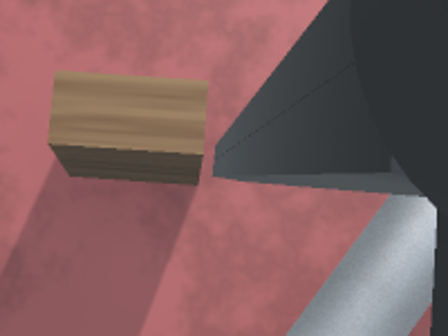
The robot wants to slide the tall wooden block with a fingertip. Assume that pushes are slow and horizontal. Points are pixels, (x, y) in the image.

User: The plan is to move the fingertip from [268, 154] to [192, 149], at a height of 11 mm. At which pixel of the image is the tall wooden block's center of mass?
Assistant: [132, 132]

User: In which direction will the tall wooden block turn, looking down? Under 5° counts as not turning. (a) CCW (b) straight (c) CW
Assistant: b
